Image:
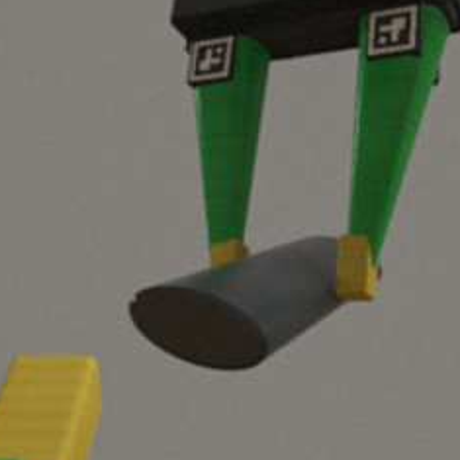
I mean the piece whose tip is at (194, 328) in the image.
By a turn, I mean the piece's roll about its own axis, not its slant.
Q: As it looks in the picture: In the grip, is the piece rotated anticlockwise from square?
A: no

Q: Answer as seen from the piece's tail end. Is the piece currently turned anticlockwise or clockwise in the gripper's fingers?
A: anticlockwise

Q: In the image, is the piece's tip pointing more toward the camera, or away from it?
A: toward
